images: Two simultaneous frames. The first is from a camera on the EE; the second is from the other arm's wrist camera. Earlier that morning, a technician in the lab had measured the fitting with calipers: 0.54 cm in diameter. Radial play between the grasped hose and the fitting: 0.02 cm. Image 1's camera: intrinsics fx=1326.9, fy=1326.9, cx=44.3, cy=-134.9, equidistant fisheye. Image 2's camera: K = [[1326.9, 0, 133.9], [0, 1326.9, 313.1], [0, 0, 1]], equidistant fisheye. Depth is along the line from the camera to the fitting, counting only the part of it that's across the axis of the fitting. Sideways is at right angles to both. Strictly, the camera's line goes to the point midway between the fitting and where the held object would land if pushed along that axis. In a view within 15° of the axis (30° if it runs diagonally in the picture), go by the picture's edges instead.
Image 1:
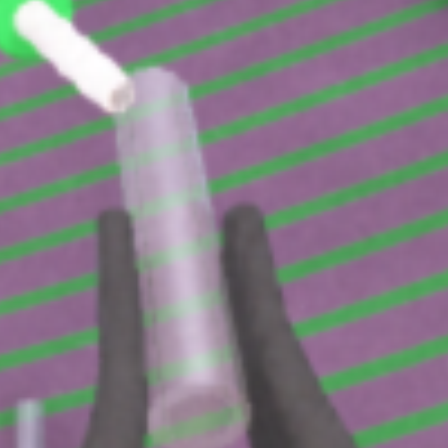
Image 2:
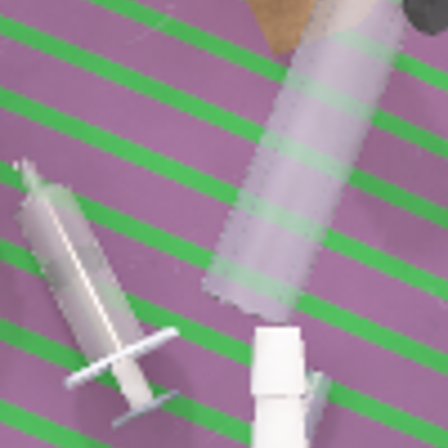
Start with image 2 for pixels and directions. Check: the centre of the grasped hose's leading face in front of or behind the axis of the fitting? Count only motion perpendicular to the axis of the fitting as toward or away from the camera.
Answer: behind

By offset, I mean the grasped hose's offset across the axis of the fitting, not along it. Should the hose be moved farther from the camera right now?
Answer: No

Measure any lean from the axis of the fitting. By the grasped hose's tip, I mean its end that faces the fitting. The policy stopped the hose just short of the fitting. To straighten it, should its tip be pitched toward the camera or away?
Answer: Its tip should be pitched toward the camera.

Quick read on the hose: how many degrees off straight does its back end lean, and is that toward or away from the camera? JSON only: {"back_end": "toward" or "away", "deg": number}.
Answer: {"back_end": "toward", "deg": 2}

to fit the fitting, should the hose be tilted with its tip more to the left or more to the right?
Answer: right
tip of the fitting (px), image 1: (119, 96)
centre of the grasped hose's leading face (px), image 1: (150, 99)
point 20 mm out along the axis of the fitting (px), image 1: (202, 171)
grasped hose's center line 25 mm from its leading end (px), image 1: (170, 224)
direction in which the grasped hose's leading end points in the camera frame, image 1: [-0.01, -0.36, 0.93]
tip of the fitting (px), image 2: (277, 327)
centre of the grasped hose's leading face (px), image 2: (243, 308)
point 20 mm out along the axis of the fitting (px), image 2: (272, 114)
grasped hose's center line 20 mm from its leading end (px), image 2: (323, 112)
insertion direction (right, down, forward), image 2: [0.02, 1.00, 0.02]
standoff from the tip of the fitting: 0.18 cm
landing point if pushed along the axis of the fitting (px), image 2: (244, 327)
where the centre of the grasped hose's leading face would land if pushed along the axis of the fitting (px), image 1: (143, 93)

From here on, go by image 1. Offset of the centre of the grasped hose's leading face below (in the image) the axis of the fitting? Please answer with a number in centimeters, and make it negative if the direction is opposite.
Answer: -0.23
